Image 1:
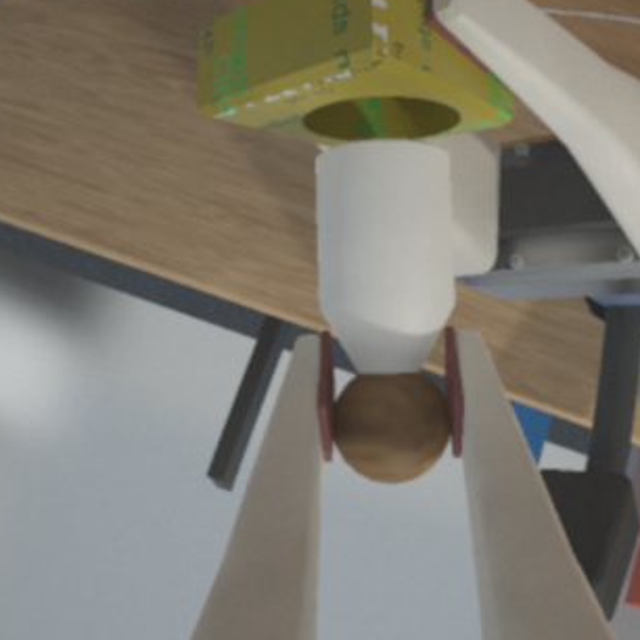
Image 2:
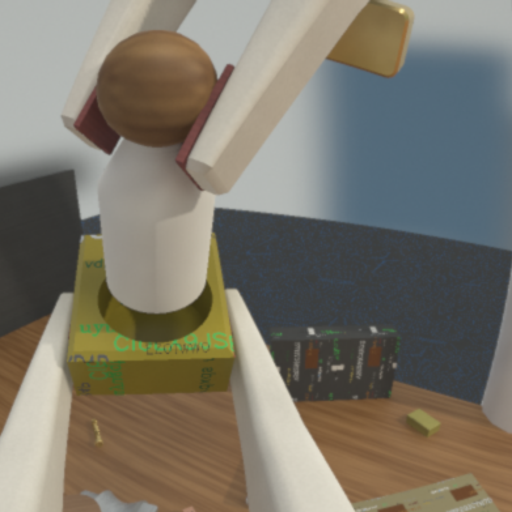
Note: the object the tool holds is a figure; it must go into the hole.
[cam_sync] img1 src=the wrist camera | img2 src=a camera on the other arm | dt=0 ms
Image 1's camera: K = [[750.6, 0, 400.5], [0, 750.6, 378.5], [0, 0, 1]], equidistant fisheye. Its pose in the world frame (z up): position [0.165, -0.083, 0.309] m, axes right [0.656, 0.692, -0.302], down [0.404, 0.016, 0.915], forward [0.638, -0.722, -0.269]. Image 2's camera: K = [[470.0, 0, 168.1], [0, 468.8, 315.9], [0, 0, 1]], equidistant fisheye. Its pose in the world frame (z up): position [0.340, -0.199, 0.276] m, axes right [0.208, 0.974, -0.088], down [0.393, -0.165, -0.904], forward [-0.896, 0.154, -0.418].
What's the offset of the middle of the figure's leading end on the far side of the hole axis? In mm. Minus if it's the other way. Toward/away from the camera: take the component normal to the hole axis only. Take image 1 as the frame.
-1
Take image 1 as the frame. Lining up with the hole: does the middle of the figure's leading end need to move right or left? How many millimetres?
0 mm
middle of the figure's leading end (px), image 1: (382, 155)
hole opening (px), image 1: (381, 121)
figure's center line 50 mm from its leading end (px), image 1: (391, 426)
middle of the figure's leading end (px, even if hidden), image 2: (156, 276)
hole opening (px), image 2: (155, 296)
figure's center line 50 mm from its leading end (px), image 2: (157, 85)
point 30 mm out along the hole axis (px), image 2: (154, 203)
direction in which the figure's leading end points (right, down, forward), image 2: [-0.02, 0.63, 0.78]
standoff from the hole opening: 7 mm
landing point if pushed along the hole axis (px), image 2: (156, 294)
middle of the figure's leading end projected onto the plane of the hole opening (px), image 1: (381, 120)
